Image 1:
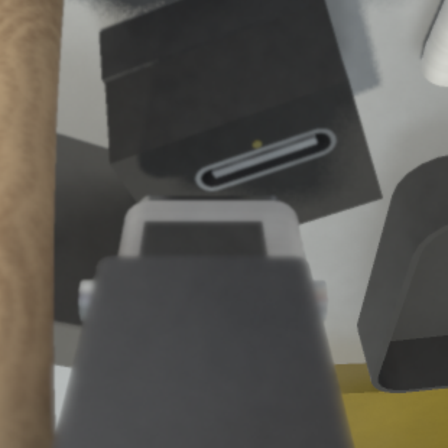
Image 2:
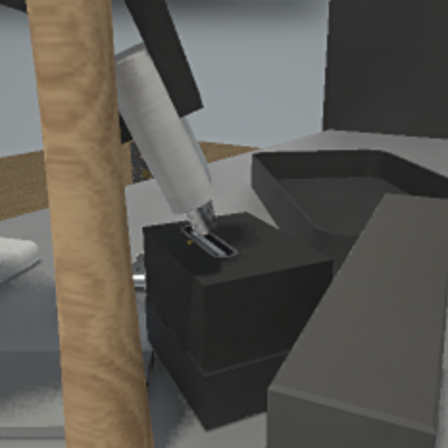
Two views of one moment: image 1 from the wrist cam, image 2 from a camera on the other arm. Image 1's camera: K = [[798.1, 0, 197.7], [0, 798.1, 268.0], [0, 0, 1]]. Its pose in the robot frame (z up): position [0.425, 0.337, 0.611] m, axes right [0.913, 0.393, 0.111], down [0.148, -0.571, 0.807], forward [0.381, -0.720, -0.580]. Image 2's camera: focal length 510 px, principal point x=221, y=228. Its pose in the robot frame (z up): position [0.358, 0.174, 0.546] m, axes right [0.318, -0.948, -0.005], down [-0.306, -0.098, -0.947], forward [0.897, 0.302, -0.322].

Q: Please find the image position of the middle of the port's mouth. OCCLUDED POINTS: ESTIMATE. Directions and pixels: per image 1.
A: x=264, y=160

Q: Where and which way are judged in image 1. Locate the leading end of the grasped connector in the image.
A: x=210, y=208

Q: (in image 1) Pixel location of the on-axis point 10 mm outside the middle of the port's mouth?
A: x=272, y=194

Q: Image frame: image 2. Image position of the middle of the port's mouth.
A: x=207, y=240

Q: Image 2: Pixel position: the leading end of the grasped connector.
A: x=203, y=211

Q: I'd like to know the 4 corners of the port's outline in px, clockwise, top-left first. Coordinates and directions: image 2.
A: x=181, y=228, x=198, y=225, x=237, y=253, x=217, y=257

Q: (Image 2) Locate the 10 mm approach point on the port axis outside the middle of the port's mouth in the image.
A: x=206, y=210

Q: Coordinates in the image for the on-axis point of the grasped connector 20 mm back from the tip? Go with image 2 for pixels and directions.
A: x=173, y=150

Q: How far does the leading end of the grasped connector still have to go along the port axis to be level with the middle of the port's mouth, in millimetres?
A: 13.8 mm

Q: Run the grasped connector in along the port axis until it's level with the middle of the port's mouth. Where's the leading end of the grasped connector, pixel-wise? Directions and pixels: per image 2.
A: x=204, y=256

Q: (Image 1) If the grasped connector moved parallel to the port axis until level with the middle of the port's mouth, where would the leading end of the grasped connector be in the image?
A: x=203, y=160

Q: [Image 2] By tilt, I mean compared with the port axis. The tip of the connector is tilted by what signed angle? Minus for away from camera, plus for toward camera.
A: -8°

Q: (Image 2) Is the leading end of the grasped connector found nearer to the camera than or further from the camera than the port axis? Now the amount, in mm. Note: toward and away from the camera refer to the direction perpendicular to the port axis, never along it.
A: Nearer, 14.0 mm

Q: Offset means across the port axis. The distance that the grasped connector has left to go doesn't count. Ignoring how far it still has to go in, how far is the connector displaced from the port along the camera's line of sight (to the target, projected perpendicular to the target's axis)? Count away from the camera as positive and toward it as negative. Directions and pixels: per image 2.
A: -14.0 mm

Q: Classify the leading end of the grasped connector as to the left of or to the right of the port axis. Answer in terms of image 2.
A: Left

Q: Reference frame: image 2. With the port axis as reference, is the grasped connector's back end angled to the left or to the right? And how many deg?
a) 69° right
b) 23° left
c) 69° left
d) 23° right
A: b

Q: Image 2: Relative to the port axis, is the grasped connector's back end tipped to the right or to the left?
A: Left

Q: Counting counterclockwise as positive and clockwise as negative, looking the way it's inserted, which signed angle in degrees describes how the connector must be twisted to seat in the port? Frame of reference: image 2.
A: 22°

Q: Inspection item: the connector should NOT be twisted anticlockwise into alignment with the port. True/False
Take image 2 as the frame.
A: False

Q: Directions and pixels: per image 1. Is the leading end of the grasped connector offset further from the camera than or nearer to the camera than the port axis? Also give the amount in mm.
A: Nearer, 3.9 mm

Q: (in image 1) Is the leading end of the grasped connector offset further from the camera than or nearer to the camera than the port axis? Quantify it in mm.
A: Nearer, 3.9 mm
